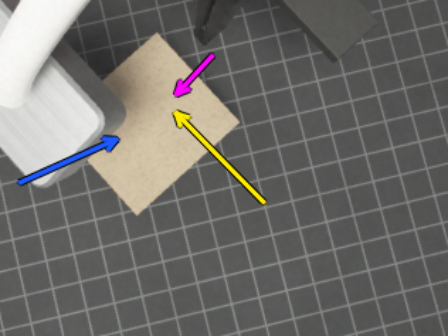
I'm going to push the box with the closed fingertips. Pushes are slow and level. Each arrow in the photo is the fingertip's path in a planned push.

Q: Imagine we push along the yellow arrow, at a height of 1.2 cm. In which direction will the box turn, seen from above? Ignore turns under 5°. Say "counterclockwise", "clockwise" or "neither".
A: counterclockwise
